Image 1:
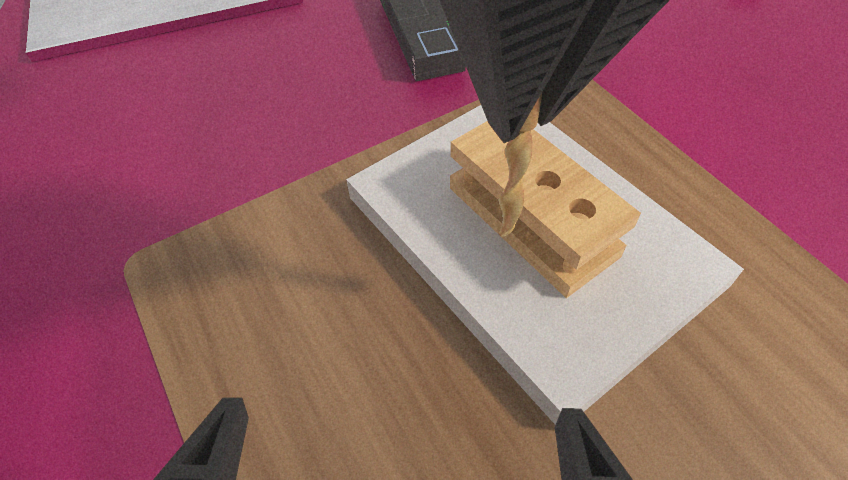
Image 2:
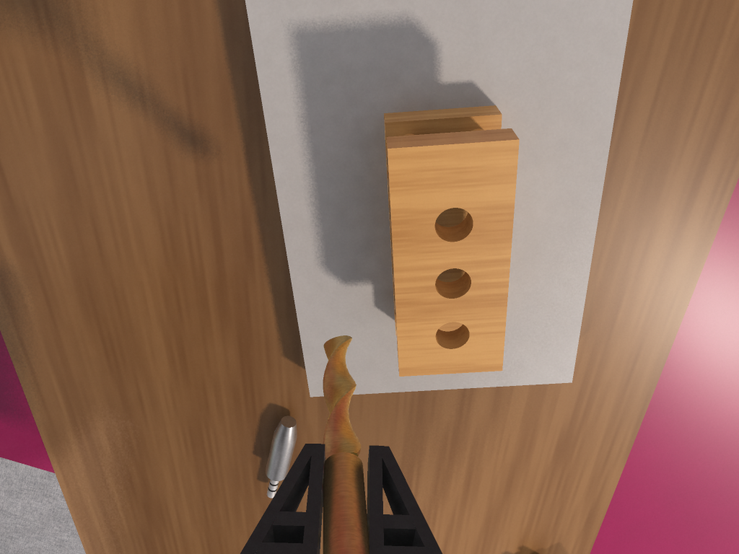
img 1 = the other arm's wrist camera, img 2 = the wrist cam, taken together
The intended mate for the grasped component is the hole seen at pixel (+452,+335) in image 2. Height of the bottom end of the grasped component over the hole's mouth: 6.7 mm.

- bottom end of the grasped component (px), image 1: [507, 229]
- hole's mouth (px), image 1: [582, 208]
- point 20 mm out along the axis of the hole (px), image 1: [596, 165]
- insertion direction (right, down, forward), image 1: [0.03, 0.59, 0.81]
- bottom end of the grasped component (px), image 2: [337, 342]
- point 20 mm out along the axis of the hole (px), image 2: [464, 391]
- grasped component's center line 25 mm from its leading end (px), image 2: [340, 413]
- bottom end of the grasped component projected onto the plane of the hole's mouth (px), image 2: [338, 325]
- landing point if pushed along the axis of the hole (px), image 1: [505, 242]
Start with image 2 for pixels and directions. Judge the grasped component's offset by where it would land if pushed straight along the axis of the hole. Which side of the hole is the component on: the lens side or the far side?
the lens side
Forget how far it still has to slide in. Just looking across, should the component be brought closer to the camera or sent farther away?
farther away
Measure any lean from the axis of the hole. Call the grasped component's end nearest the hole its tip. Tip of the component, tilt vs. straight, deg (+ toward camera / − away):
-3.5°
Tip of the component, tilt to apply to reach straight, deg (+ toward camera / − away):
3.5°
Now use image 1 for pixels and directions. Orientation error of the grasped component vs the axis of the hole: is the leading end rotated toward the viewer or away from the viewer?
toward
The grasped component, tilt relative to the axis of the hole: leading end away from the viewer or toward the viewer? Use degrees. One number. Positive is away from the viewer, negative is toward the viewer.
-5.1
